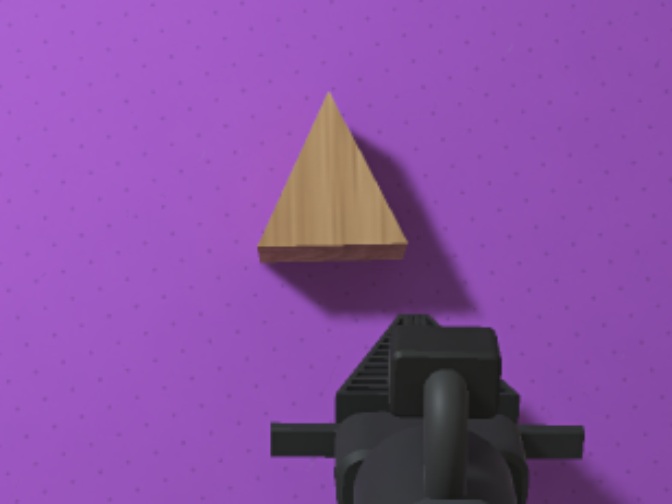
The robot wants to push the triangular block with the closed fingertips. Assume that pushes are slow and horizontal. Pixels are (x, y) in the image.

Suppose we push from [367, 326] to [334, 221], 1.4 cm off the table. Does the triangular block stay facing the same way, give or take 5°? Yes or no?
Yes
